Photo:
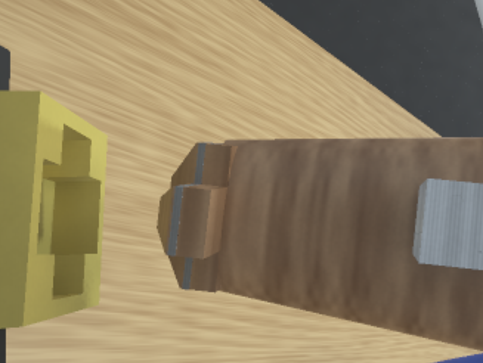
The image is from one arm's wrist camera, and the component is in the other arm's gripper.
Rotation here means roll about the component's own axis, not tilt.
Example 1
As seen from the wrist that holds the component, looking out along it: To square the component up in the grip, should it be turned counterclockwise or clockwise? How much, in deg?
10 degrees clockwise
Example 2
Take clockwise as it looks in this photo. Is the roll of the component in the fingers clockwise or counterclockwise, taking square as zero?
counterclockwise
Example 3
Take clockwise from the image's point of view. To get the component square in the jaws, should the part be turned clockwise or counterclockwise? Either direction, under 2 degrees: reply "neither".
clockwise
